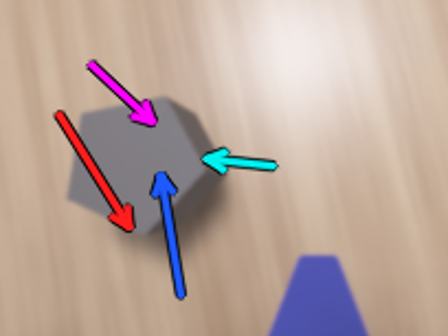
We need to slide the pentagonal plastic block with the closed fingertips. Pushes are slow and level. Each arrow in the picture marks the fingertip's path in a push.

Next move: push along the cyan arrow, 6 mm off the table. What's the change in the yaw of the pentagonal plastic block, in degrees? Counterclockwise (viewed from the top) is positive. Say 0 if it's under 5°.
0
